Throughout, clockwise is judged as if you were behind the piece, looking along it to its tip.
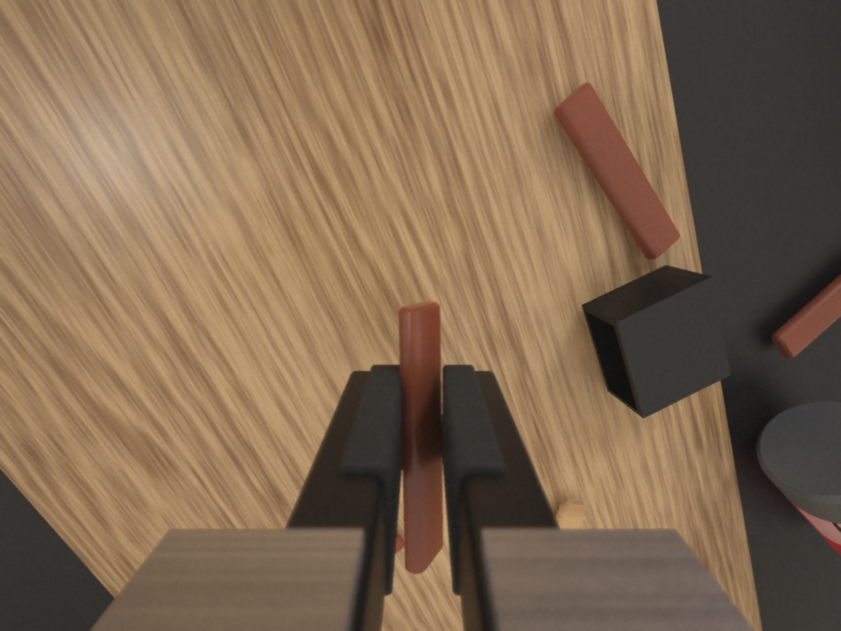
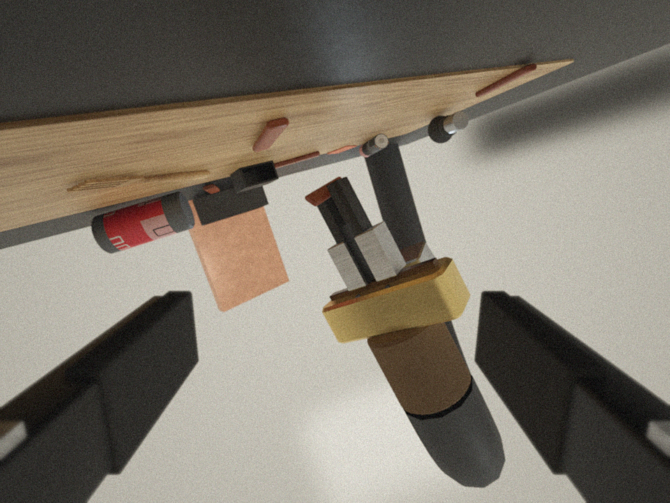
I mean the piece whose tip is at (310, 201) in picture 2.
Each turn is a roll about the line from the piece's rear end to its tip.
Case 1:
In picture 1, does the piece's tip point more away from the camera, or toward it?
away
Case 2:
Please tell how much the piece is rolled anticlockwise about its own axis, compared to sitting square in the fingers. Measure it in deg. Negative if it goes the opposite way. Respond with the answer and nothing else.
-29
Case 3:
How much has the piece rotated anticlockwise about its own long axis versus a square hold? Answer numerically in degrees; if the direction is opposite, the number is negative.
-29
